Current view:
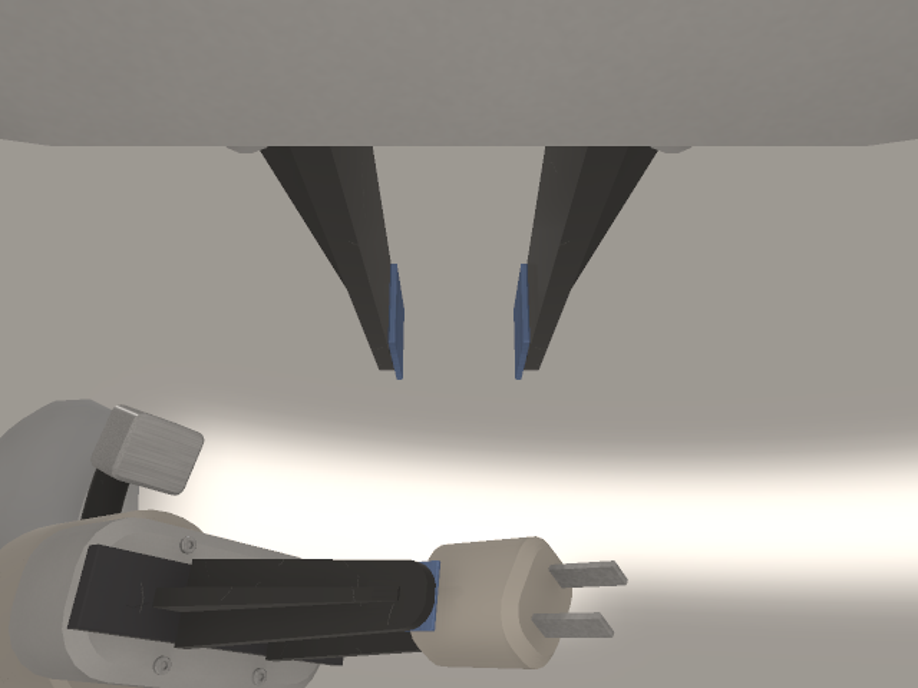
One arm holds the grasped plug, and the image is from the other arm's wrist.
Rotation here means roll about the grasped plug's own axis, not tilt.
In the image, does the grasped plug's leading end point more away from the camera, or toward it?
Toward

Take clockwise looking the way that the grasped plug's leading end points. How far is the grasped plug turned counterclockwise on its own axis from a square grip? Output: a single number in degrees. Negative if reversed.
28

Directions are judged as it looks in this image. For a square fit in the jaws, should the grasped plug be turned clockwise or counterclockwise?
Counterclockwise

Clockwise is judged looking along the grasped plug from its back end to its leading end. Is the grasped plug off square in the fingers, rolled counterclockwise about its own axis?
Yes

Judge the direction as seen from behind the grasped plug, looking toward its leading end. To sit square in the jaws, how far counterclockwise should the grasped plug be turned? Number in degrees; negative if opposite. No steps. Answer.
-28
